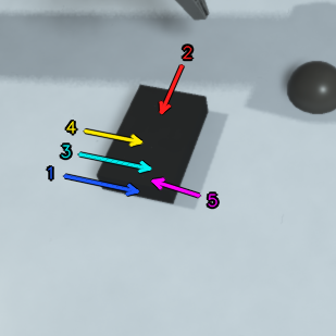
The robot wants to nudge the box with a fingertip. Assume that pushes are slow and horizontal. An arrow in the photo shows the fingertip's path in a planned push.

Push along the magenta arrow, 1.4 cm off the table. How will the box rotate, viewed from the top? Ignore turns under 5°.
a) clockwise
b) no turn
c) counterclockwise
a
